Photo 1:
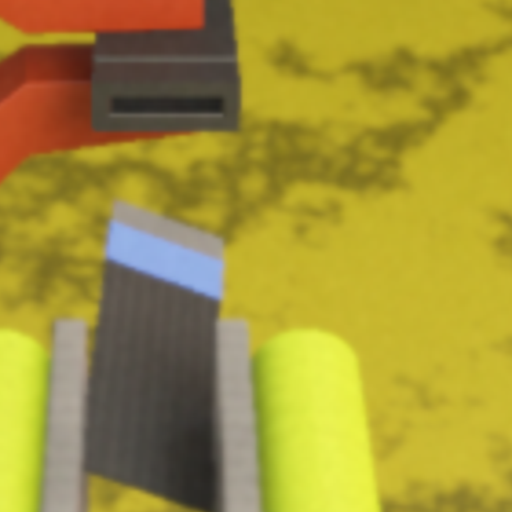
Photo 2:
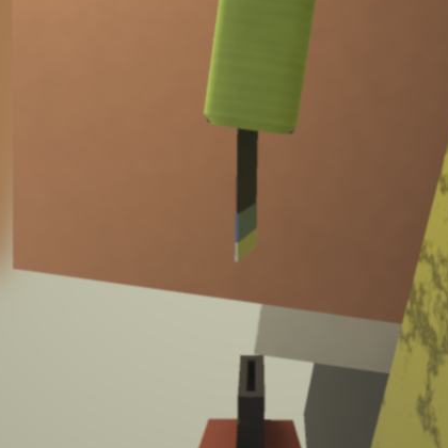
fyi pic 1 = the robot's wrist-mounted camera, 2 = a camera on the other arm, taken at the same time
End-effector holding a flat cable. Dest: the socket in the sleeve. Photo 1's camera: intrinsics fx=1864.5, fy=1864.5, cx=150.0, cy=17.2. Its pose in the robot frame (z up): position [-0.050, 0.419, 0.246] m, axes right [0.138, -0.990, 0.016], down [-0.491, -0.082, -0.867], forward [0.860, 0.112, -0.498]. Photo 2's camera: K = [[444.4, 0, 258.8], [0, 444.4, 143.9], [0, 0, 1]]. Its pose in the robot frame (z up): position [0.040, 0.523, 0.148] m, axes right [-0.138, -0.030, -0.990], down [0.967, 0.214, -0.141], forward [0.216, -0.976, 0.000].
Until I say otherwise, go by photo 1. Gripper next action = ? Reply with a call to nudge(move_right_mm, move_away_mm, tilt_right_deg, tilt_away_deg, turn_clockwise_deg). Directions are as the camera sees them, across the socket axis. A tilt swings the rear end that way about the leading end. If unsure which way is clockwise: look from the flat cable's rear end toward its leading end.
nudge(0.0, 1.7, 3, 0, -21)
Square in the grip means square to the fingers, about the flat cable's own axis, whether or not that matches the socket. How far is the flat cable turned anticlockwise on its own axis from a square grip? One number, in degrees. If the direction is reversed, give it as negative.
-21
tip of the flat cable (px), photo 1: (167, 222)
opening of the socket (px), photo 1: (166, 106)
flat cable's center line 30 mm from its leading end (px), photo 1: (151, 420)
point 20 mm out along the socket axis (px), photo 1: (167, 199)
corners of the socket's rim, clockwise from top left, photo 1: (111, 98), (221, 98), (221, 113), (111, 113)
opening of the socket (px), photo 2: (251, 374)
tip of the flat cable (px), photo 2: (246, 252)
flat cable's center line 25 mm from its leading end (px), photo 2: (248, 137)
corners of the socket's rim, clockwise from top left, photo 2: (248, 359), (255, 359), (255, 390), (247, 390)
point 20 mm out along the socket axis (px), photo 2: (253, 286)
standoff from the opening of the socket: 27 mm
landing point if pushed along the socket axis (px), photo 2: (243, 374)
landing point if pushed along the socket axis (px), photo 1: (165, 91)
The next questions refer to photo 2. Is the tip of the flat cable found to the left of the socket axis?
yes
